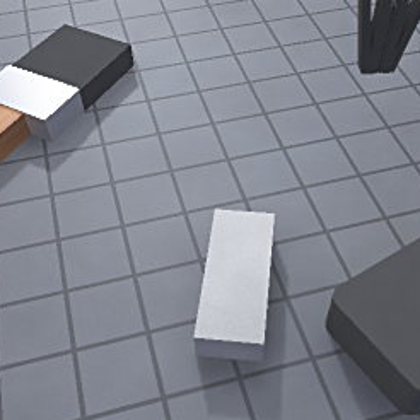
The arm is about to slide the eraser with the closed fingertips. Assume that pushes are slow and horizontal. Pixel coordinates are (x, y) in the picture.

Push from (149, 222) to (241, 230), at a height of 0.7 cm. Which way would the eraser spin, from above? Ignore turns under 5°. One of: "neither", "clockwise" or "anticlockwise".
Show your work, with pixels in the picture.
In the picture, it goes mostly right.
The center of mass is at (237, 280).
The push's line passes above the center of mass.
Pushing right, above the center of mass, turns it clockwise.
Answer: clockwise
